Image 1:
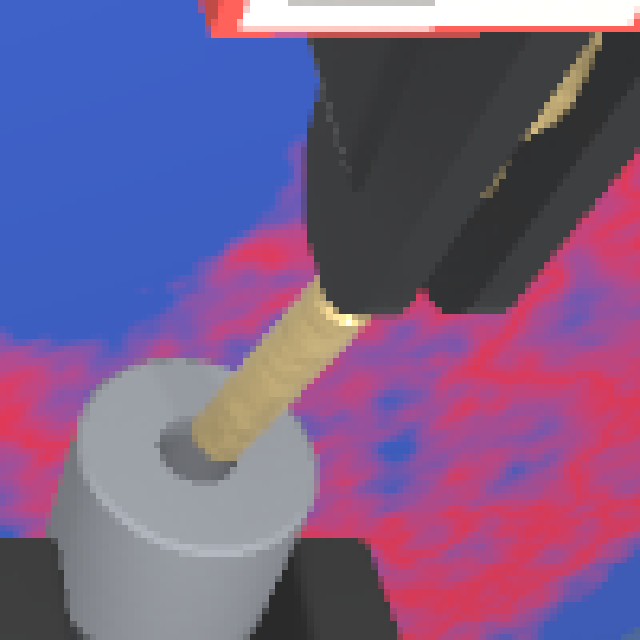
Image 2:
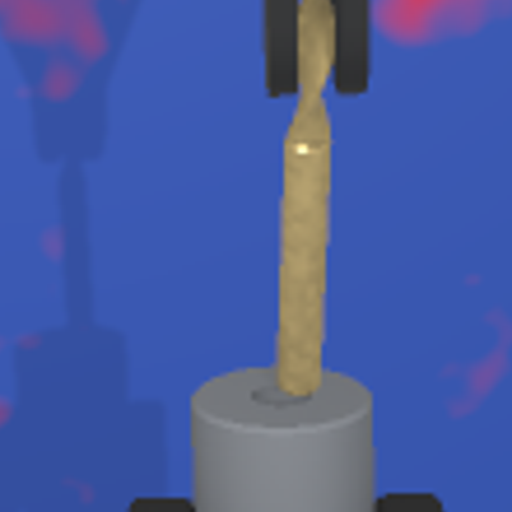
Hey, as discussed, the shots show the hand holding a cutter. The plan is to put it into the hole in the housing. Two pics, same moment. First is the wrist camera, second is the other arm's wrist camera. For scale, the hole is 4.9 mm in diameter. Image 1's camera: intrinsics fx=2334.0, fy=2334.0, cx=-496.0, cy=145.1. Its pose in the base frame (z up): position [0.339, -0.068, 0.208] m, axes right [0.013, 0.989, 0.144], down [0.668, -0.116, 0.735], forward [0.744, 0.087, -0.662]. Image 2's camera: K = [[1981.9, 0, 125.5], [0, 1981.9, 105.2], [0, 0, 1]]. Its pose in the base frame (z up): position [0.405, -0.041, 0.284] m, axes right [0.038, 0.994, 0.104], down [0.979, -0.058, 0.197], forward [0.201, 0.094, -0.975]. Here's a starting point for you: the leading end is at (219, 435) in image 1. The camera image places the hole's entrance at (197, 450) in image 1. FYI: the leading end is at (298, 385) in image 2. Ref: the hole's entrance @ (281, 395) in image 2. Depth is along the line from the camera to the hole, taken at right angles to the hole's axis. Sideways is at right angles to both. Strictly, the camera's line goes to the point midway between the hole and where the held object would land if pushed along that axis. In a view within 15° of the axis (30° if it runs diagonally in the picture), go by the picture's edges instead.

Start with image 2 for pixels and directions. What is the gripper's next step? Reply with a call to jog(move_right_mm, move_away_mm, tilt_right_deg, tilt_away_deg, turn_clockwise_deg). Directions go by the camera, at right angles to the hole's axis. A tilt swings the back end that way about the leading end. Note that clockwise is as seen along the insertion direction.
jog(-1.4, -0.8, -3, 15, 0)
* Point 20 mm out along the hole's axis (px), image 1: (272, 253)
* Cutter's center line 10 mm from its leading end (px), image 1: (270, 379)
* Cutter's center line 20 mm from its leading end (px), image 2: (306, 174)
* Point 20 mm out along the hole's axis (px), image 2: (276, 160)
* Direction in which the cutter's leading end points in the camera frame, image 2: [0.01, 0.89, 0.45]
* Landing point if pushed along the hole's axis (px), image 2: (298, 391)
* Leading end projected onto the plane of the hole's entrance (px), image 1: (217, 440)
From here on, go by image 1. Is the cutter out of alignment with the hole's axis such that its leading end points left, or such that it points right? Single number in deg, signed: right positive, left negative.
-9
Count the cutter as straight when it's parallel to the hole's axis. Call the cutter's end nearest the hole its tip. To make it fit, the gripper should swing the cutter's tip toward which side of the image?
Right
